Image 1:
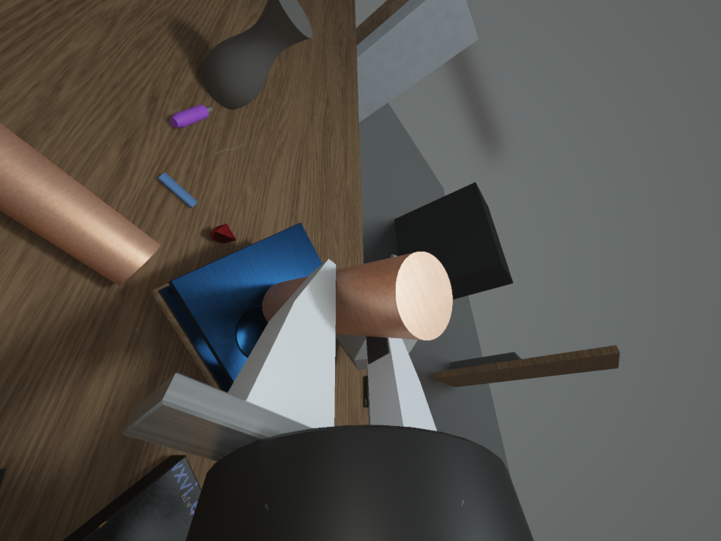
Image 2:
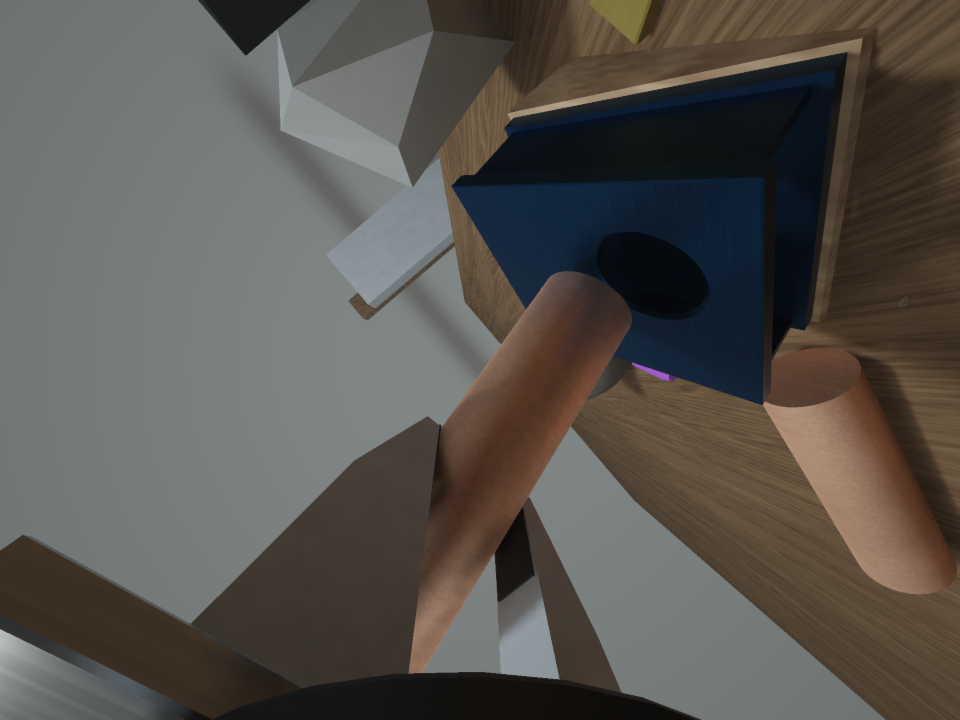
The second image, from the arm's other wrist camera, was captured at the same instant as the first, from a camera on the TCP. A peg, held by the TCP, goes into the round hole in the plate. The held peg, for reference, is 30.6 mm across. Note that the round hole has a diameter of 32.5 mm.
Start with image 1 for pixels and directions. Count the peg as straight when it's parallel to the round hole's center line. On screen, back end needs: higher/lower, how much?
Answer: Higher, 4°
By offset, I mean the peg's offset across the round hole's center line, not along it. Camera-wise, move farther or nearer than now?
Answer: Nearer
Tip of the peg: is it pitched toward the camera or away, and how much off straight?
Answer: Away, 3°
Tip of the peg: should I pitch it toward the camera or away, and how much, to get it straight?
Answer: Toward, 3°
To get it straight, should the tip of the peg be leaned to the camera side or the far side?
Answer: Lean it 3° to the camera side.
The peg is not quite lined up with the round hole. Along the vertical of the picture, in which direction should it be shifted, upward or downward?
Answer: Downward
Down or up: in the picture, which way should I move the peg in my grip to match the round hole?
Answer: down
